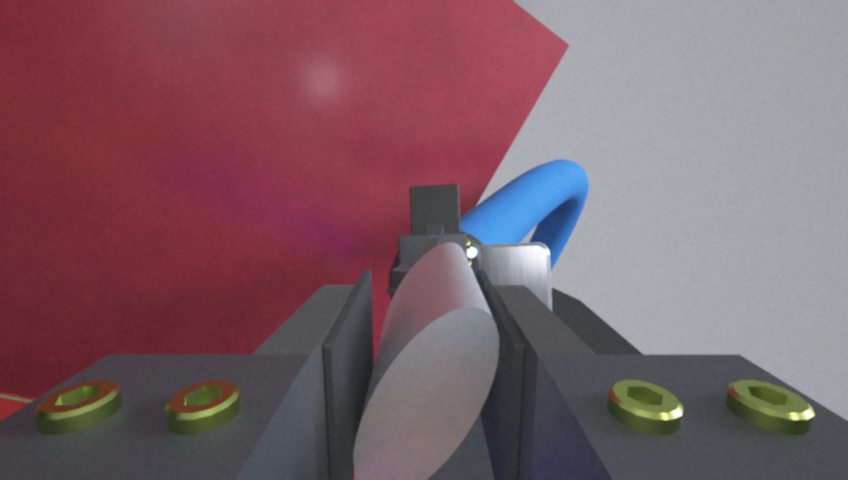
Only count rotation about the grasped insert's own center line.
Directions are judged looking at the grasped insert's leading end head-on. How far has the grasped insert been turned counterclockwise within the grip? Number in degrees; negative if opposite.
29

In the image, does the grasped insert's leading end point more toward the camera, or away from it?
Away
